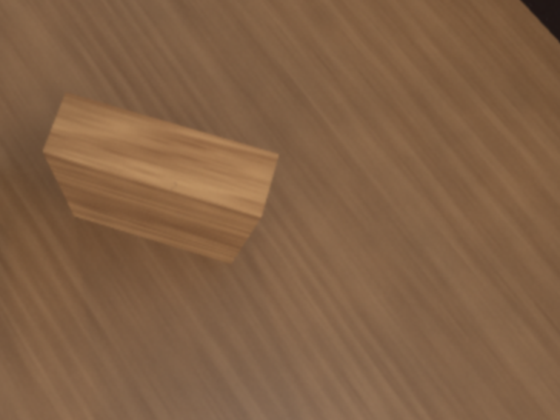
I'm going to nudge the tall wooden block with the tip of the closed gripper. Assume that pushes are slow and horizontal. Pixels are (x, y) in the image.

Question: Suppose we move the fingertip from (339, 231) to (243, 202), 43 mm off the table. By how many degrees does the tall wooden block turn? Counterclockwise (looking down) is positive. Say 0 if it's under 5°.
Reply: 0
